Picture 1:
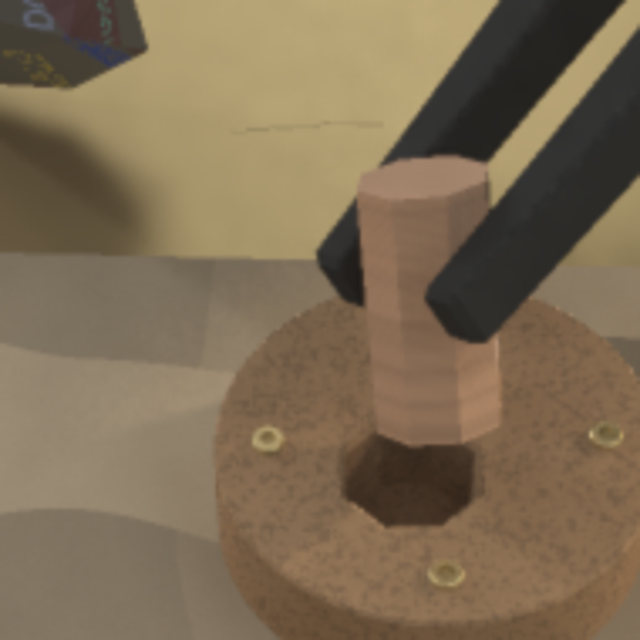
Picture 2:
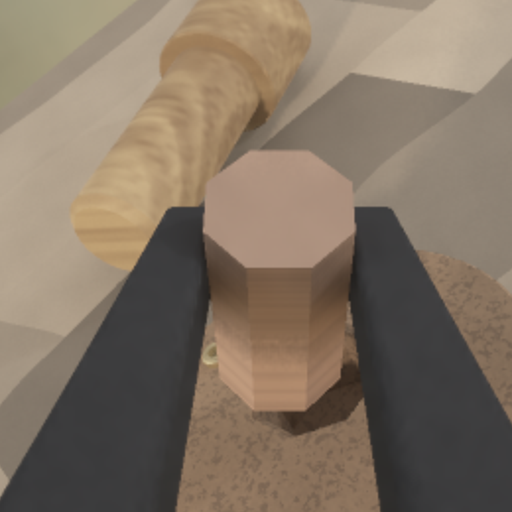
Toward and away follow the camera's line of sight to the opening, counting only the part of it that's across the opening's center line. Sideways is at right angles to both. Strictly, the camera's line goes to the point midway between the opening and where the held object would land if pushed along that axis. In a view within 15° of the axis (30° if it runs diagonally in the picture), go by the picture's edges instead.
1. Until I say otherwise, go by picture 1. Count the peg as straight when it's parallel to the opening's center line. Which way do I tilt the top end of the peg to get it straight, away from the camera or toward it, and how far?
Toward the camera, 26 degrees

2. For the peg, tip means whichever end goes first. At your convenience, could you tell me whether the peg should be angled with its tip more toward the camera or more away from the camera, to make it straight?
Away

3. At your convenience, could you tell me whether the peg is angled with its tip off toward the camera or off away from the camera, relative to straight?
Toward

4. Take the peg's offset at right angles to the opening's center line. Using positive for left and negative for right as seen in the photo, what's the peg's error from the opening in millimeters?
-3.3 mm

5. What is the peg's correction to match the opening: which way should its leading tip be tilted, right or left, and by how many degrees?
Left, 8 degrees

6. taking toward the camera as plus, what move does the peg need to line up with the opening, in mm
+1.8 mm
